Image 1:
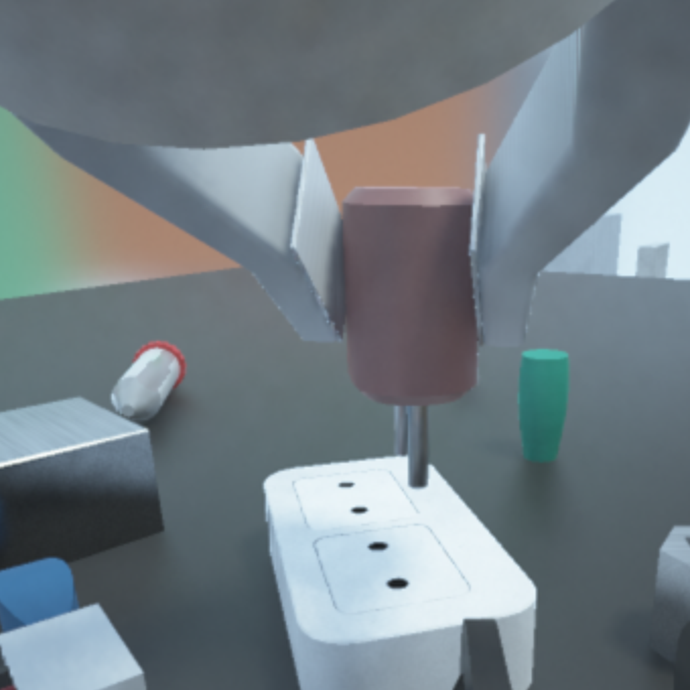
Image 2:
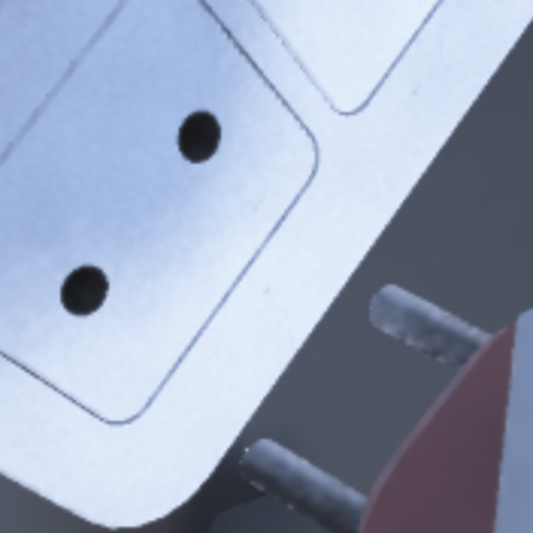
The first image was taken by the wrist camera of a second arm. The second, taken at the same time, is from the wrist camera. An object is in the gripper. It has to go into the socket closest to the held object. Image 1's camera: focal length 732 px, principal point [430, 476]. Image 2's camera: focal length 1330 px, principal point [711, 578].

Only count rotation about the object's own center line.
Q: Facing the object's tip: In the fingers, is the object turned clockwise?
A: yes
